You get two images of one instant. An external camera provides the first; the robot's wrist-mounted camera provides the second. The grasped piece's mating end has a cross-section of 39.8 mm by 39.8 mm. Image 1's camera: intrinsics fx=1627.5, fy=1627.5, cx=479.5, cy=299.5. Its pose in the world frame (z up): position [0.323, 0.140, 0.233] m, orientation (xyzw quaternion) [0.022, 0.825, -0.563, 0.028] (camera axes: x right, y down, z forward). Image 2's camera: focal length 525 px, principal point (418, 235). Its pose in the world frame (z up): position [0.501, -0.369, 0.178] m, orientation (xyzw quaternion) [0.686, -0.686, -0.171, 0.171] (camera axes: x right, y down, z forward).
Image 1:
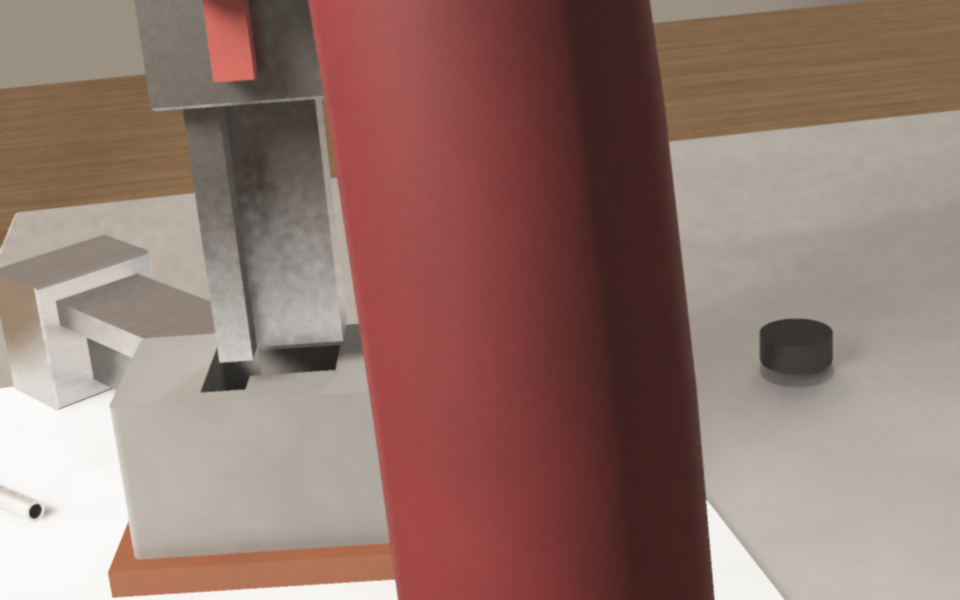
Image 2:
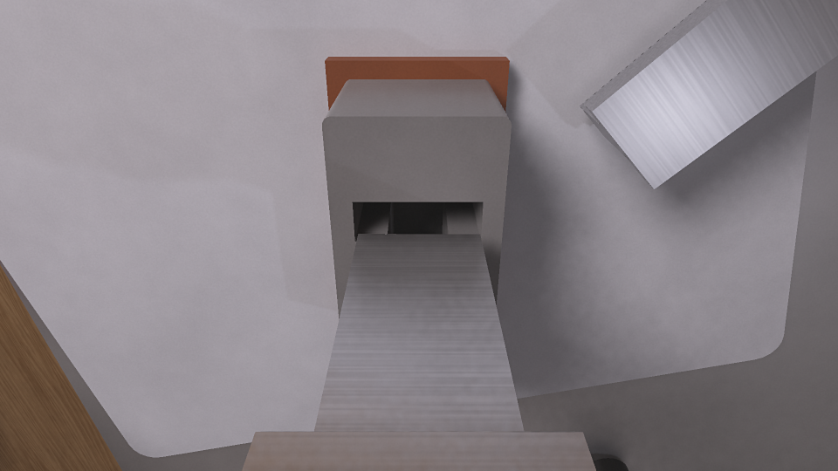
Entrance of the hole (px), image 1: (274, 361)
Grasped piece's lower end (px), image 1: (286, 334)
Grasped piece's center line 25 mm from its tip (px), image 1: (277, 265)
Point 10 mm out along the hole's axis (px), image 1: (270, 334)
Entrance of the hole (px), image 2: (417, 258)
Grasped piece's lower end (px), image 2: (419, 285)
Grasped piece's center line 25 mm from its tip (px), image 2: (419, 330)
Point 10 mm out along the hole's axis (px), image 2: (417, 273)
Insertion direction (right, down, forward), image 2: [0.00, -0.47, 0.88]
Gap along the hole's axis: 9 mm
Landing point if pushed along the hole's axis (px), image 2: (419, 271)
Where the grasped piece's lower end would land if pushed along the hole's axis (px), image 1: (289, 359)
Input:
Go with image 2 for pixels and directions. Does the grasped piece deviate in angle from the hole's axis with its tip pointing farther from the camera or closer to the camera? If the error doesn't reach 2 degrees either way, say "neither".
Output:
neither
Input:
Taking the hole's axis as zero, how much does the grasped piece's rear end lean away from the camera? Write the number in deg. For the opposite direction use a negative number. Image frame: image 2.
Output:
-0.2
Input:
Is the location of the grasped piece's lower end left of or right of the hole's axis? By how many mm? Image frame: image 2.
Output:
0 mm
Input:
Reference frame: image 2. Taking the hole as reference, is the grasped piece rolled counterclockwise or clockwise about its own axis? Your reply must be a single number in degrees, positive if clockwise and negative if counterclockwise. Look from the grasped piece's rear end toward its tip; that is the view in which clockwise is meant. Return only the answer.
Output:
0.0
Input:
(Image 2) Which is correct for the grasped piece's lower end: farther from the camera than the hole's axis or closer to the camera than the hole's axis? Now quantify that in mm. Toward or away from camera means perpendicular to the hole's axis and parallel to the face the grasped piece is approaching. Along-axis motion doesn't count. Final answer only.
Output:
5 mm farther
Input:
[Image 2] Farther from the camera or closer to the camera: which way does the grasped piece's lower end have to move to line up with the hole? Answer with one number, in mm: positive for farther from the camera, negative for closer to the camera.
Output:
-5
